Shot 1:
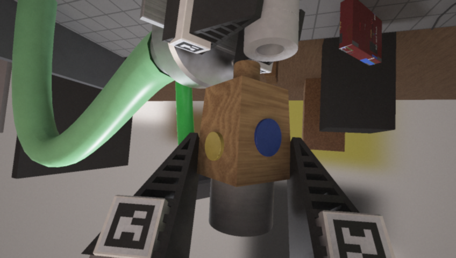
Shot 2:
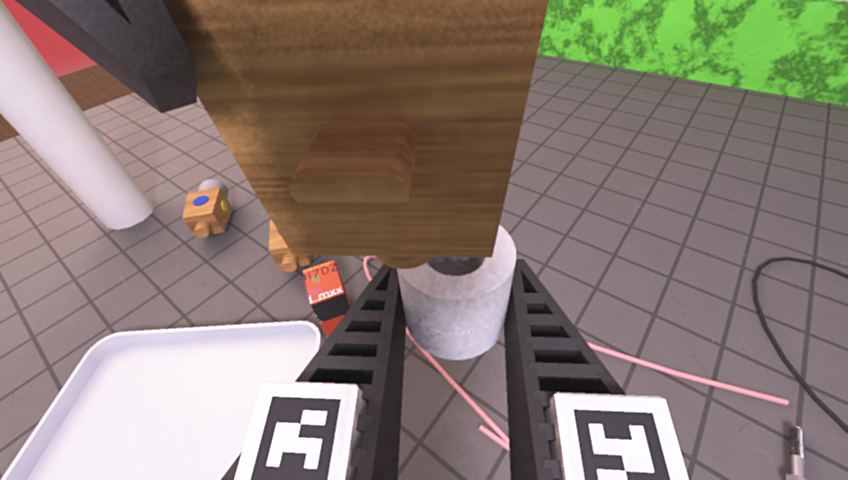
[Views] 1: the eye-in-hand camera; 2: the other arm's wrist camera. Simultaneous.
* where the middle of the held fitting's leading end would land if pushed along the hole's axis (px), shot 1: [247, 49]
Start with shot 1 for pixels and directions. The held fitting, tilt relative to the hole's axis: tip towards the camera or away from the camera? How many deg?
0°
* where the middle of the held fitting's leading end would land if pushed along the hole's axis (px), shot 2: [409, 270]
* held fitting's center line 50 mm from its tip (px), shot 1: [242, 172]
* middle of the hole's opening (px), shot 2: [454, 250]
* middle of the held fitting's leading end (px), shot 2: [406, 244]
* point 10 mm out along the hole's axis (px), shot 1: [269, 71]
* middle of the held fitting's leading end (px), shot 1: [247, 65]
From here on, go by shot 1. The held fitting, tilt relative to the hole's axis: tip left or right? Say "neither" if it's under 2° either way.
neither
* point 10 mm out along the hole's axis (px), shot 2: [455, 214]
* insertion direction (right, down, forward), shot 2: [0.06, 0.70, 0.71]
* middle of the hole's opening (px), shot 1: [270, 51]
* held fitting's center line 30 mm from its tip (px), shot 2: [385, 81]
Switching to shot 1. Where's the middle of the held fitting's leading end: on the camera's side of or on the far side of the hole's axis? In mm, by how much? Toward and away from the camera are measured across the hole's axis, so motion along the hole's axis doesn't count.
camera's side, 2.3 mm
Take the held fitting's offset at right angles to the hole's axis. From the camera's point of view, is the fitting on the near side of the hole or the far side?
The near side.
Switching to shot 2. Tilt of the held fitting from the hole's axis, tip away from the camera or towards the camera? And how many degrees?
0°
